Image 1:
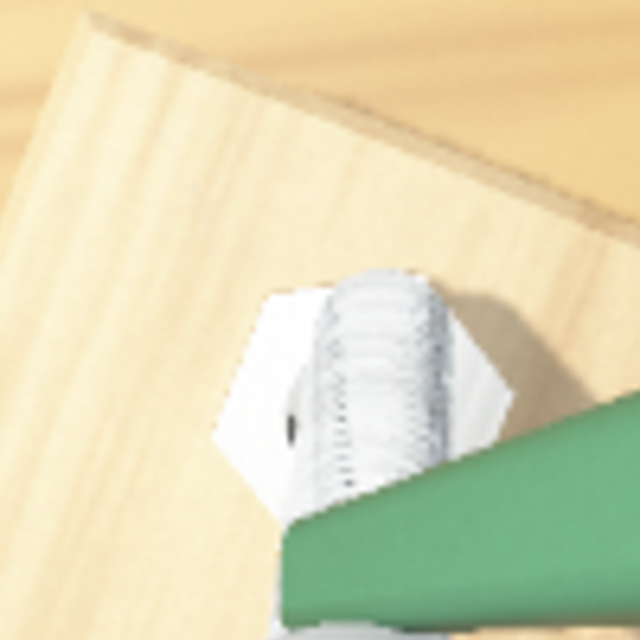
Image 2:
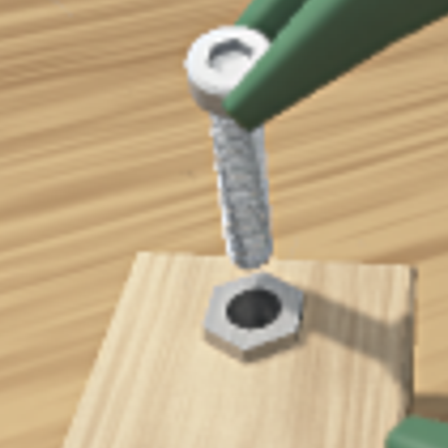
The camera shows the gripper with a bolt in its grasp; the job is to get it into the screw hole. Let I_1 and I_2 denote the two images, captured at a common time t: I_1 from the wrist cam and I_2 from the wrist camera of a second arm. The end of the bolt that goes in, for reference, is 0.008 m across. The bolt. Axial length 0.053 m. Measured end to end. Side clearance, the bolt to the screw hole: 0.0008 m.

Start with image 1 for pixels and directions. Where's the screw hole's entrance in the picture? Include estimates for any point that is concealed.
(363, 415)
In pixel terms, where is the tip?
(382, 330)
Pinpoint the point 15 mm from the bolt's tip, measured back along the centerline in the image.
(374, 434)
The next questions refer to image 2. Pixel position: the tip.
(250, 251)
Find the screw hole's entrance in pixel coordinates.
(254, 308)
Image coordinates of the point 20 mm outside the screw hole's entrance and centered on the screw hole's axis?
(249, 217)
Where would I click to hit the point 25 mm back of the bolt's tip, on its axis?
(241, 170)
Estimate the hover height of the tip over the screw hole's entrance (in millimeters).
8
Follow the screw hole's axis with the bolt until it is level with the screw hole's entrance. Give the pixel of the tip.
(251, 285)
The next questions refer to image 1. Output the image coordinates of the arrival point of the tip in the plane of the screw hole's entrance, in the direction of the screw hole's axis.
(375, 323)
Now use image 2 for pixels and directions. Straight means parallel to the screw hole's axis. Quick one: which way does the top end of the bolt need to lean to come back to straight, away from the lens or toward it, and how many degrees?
Away from the lens, 18.1°
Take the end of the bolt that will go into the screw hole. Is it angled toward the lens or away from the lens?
Away from the lens
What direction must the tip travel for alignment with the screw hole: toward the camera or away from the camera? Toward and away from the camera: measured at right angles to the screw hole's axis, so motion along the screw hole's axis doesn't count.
Toward
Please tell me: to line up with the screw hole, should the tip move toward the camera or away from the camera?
Toward
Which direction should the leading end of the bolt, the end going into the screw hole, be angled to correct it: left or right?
left
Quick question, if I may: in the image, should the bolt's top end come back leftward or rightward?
It should come back 1.5° rightward.
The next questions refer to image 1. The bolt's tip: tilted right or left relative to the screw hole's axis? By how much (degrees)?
4.5 degrees right
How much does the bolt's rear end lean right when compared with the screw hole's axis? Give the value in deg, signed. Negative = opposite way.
-4.5
